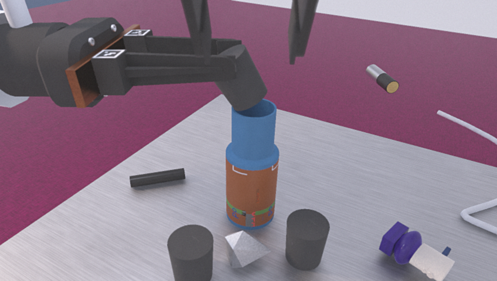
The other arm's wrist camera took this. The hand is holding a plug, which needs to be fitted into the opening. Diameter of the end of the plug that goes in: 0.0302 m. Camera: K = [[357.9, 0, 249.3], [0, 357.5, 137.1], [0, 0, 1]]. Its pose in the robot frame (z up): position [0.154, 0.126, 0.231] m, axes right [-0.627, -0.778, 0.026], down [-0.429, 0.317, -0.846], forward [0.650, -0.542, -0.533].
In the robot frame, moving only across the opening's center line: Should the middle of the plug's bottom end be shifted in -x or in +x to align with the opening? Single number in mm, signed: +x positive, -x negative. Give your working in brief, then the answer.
Move right ≈ 3.1 mm, along [-0.64, -0.77, 0.00]
Move away from the camera ≈ 2.1 mm, along [0.77, -0.64, 0.00]
x: 3.1 × -0.64 + 2.1 × 0.77 = -0.4 mm
Final answer: -0.4
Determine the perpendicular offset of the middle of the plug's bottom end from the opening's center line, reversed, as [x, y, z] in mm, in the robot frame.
[-0.3, -3.7, 0.0]
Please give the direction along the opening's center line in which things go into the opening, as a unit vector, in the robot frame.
[0.00, 0.00, -1.00]
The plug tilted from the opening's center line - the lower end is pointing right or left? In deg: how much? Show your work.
Lower end at (250, 98)
10 mm back along its center line: (243, 87)
If it were straight, that would be at (250, 85)
The difference has a component of 7.0 px left
At about 1.39 px/mm, that's 7.0 / 1.39 = 5.0 mm
Its rear end leans asin(5.0 / 10) = 30° that way, so its lower end points right
Final answer: right, 30 degrees
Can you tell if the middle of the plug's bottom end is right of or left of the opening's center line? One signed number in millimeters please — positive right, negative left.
-3.1
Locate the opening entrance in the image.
(254, 107)
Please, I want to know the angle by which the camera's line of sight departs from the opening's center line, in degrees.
63 degrees
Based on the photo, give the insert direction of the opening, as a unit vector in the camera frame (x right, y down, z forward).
[-0.03, 0.85, 0.53]
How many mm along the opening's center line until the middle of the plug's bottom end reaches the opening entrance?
8.4 mm
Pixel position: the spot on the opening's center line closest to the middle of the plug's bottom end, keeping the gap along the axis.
(254, 97)
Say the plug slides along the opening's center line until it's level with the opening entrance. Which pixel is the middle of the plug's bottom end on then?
(249, 108)
